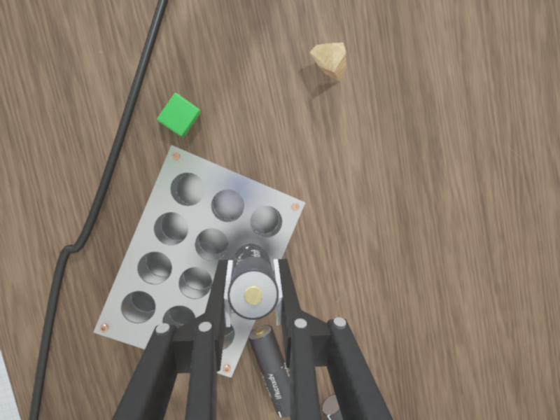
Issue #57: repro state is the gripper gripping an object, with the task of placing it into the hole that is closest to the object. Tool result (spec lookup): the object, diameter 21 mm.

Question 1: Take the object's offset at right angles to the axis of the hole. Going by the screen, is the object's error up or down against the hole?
The error is up on the screen.
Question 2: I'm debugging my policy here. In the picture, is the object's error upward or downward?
Upward
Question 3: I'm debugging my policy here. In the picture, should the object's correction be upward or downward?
Downward
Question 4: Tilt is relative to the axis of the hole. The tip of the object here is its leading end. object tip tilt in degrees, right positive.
2
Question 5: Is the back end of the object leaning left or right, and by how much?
Left, 2°
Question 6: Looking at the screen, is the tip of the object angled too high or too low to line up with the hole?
Too low
